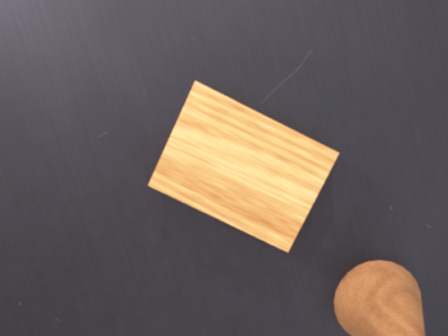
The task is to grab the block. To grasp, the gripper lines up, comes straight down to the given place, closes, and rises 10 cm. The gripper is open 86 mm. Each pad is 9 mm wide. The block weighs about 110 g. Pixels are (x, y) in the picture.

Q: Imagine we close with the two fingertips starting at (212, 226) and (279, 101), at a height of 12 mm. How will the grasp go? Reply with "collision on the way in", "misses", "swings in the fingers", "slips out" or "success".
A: success
